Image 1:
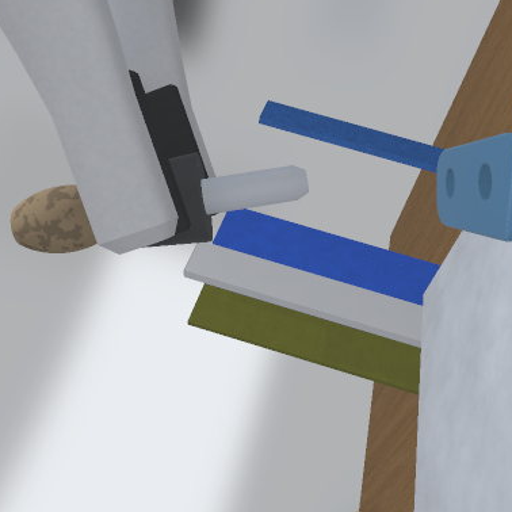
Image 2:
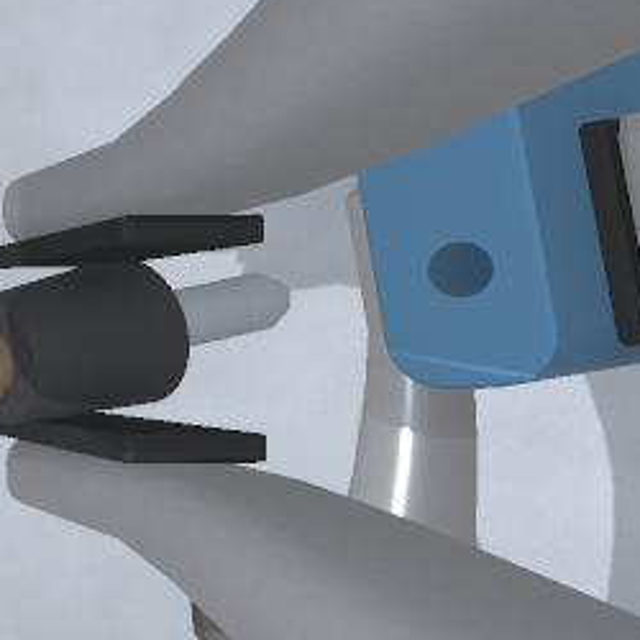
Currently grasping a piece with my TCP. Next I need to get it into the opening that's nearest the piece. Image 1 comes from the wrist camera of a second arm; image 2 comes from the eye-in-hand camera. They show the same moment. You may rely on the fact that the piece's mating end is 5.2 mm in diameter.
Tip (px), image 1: [306, 180]
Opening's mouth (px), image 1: [484, 181]
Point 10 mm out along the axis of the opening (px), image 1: [416, 182]
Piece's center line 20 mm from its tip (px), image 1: [170, 202]
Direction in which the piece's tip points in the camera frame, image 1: [0.99, -0.16, 0.06]
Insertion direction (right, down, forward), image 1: [1.00, -0.01, -0.03]
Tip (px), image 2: [273, 297]
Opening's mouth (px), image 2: [459, 269]
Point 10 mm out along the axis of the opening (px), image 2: [390, 277]
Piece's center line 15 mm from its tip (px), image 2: [129, 330]
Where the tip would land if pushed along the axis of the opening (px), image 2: [464, 276]
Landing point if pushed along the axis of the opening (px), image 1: [486, 179]
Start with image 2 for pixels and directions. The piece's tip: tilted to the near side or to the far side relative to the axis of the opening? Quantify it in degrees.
9° to the near side
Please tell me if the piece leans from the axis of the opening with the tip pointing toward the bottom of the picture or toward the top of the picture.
Up
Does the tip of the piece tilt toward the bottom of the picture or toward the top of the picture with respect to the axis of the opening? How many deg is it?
5° up
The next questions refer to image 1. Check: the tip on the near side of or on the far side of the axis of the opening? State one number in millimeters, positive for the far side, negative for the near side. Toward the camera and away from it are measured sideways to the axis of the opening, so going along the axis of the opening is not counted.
-0.7
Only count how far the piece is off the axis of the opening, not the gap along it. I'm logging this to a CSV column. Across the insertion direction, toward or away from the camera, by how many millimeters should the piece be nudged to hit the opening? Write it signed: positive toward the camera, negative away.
-0.7
